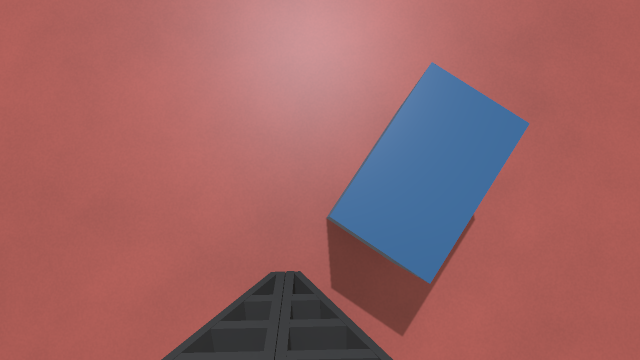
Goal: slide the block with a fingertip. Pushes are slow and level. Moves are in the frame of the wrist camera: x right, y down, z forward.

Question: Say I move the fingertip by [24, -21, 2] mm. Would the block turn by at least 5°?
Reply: No
